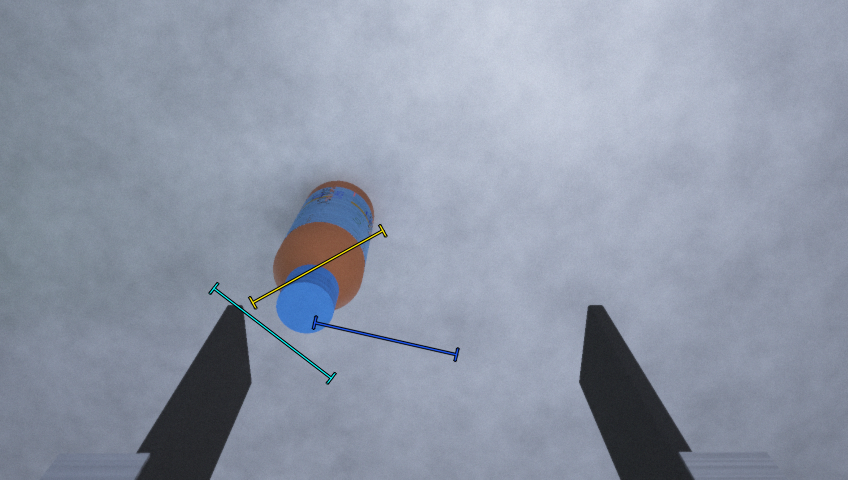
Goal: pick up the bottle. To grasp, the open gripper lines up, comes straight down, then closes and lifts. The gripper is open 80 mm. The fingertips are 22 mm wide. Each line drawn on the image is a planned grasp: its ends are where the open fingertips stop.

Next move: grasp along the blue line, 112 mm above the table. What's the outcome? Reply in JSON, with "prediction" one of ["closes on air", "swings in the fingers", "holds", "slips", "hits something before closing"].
{"prediction": "hits something before closing"}
